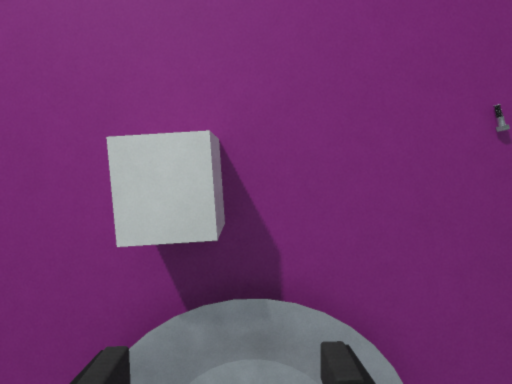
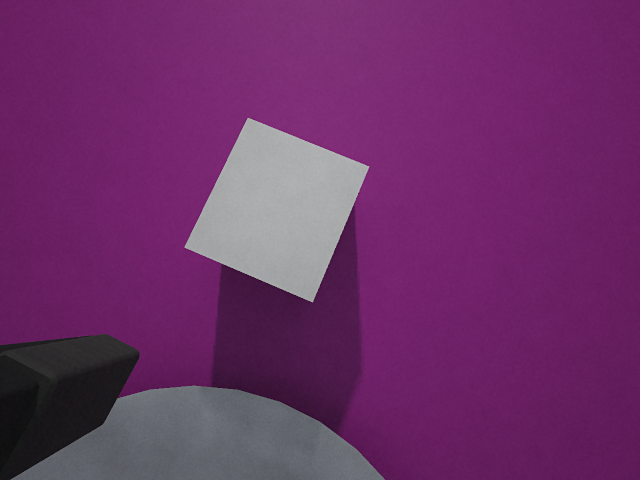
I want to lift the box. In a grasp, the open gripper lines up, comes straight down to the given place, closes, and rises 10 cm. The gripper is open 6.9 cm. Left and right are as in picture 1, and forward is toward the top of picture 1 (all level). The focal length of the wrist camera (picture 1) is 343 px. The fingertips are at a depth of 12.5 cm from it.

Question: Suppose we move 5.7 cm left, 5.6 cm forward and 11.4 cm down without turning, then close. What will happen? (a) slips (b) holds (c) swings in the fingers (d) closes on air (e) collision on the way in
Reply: e

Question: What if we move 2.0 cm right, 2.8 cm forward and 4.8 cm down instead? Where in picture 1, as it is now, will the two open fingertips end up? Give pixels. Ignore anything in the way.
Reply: [202, 254] and [341, 251]

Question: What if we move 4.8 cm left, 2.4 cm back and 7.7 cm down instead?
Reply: [94, 329] and [212, 327]

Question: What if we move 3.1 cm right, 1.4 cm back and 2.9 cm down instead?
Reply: [221, 356] and [373, 352]
